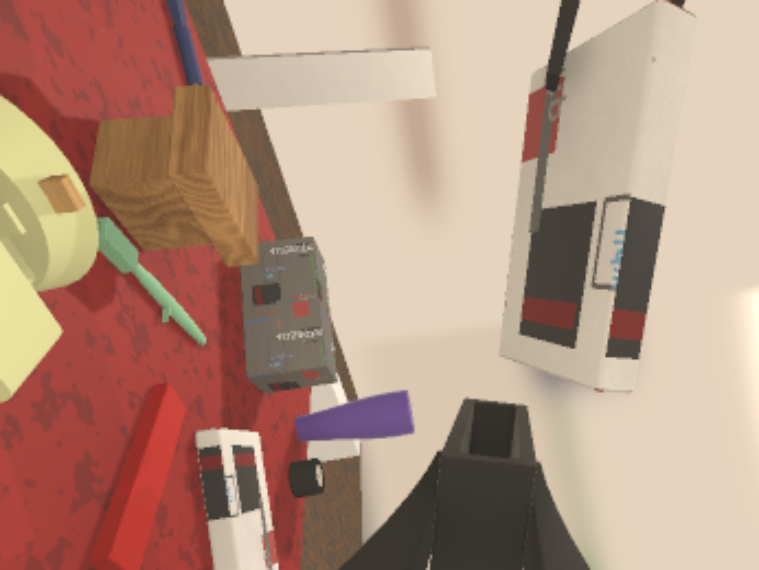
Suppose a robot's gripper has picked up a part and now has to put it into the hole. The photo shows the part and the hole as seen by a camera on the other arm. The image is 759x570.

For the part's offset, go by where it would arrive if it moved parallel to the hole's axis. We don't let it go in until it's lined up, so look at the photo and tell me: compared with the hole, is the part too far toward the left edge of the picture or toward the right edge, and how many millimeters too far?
Toward the right edge, 17 mm
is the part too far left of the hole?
no
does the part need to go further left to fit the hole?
yes
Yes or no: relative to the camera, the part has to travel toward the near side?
Yes
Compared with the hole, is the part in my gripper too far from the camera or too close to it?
It's too far from the camera.
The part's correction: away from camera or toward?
Toward the camera.
